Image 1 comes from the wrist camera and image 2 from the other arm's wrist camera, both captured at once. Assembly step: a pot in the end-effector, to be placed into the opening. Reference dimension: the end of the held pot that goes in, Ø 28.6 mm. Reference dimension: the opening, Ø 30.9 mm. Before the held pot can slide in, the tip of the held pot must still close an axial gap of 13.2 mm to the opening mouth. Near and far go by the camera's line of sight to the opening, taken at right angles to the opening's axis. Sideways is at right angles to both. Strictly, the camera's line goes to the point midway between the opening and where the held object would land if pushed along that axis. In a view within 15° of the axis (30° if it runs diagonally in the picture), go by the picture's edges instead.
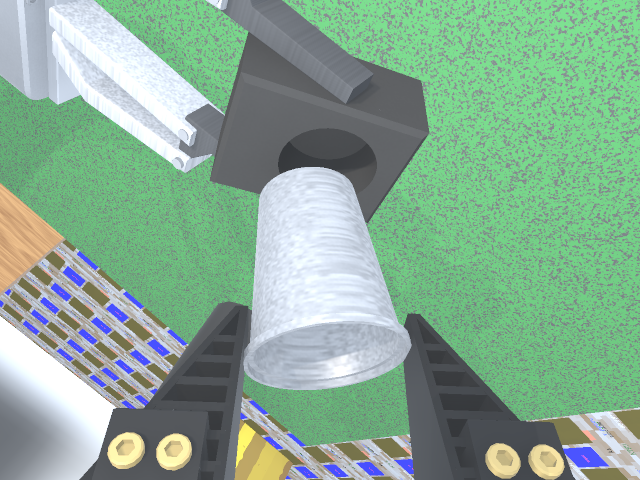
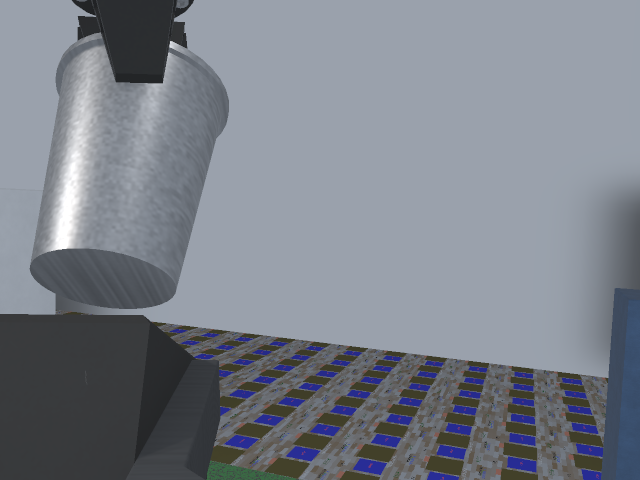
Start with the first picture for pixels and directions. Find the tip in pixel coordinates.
(307, 199)
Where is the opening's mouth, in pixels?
(327, 167)
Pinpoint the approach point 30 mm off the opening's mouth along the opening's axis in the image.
(325, 242)
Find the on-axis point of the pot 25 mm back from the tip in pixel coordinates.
(316, 270)
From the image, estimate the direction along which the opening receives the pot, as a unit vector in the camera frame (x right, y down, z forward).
[0.03, -0.78, 0.62]
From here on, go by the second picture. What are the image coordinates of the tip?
(105, 281)
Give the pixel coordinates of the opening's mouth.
(90, 350)
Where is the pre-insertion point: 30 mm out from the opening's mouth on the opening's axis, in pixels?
(110, 216)
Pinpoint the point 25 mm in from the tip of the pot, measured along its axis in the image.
(127, 181)
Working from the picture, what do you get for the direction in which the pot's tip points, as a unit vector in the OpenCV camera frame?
[-0.02, 0.87, -0.49]
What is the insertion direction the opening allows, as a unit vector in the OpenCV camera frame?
[-0.01, 0.93, -0.35]
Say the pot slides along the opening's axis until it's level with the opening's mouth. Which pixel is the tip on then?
(95, 346)
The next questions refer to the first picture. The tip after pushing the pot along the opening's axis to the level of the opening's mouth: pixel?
(309, 169)
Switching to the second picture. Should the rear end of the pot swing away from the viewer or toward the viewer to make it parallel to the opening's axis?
toward
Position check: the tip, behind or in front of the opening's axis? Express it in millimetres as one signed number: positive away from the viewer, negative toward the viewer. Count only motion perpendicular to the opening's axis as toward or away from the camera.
-5.7
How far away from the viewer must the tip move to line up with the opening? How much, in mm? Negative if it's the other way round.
5.7
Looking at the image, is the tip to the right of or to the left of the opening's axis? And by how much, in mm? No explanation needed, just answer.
0.9 mm right
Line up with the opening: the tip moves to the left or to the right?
left
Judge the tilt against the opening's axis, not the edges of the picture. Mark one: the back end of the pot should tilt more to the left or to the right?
left
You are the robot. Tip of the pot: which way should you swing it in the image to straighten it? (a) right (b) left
a
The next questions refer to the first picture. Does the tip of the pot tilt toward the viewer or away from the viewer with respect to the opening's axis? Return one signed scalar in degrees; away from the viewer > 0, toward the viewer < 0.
-3
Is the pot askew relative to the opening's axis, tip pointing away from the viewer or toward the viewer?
toward
